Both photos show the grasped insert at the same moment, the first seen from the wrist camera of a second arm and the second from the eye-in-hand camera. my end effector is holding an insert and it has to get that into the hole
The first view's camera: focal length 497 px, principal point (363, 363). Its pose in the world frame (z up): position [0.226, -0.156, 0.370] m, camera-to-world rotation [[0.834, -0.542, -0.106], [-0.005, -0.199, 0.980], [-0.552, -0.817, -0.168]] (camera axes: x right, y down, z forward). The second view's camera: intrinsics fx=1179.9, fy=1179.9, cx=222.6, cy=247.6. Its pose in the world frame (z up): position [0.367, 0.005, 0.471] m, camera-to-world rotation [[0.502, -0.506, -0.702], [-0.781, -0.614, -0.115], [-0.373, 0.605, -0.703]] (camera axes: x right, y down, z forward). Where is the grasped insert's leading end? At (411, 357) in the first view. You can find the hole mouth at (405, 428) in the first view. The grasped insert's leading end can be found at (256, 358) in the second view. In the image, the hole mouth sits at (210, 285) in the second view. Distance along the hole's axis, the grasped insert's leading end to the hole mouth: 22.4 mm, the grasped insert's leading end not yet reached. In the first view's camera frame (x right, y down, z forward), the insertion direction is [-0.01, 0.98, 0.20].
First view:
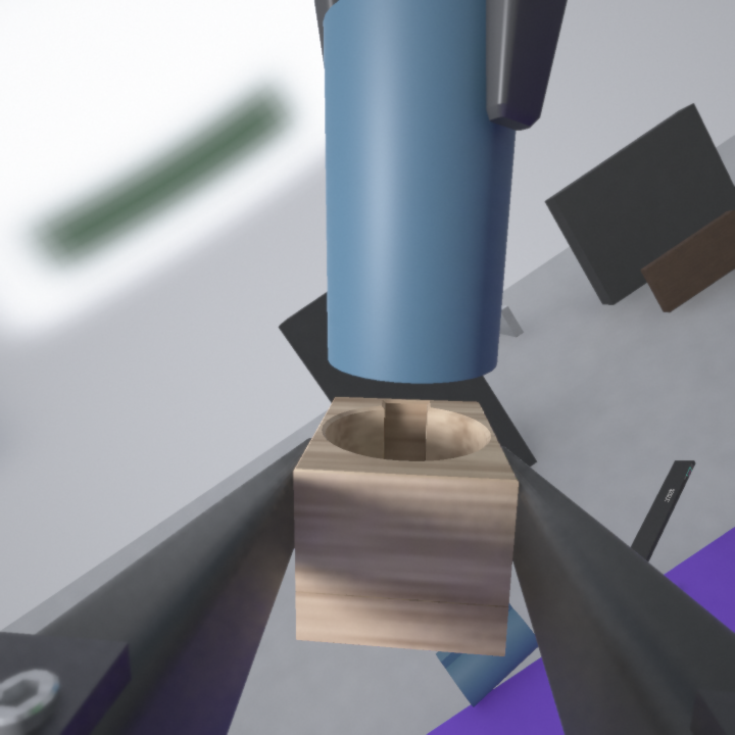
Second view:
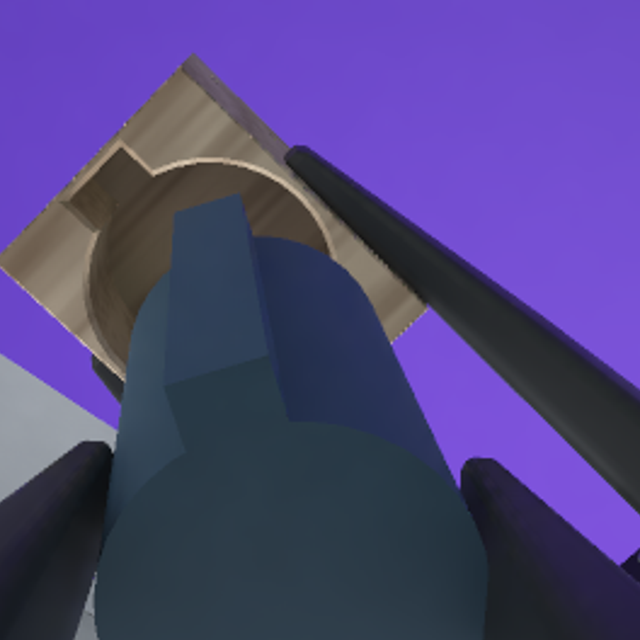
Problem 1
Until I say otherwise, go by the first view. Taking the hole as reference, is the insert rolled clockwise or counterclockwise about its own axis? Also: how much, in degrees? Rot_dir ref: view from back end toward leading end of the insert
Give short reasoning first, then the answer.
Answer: Across its leading end, its midline runs from (344, 346) to (490, 371)
Matched to the hole, that would run from (329, 355) to (495, 360)
So it's rolled about 29° clockwise
=> 29° clockwise
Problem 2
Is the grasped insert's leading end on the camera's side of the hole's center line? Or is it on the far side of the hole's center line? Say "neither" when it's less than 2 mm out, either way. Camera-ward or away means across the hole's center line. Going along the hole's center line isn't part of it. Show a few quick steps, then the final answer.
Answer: The first view: leading end at (411, 357), hole at (405, 428)
The second view: leading end at (256, 358), hole at (210, 285)
Let g be the gap along the axis, d the offset away from the first view's camera, and s the offset to the right in the first view
s ≈ 1.1 mm
In the first view it looks 17.8 mm out along the axis: 0.95 g + 0.32 d = 17.8
In the second view it looks 9.2 mm across the axis (right is positive): -0.81 d + 0.59 s = 9.2
Solving: g = 22.3 mm, d = -10.6 mm
=> camera's side
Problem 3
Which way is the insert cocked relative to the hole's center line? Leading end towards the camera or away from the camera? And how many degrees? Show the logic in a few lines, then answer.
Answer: If it were straight, the insert would be seen about 79° from end-on
It's seen about 75° from end-on
Its back end leans 79 - 75 = 4° towards the camera, so its leading end points away from the camera
=> 4° away
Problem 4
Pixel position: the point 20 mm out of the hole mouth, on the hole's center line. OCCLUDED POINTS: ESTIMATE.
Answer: (407, 359)
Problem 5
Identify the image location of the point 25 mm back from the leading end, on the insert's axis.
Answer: (414, 256)
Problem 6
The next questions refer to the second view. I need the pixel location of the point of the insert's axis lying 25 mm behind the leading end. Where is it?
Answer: (265, 420)
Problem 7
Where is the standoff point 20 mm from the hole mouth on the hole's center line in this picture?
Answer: (206, 315)
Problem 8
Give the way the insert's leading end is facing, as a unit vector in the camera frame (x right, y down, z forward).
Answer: [-0.03, -0.27, 0.96]
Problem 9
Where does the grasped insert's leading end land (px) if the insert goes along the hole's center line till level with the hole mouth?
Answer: (256, 321)
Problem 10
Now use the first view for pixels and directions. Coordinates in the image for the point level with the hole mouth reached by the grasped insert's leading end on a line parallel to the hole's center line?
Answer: (408, 442)
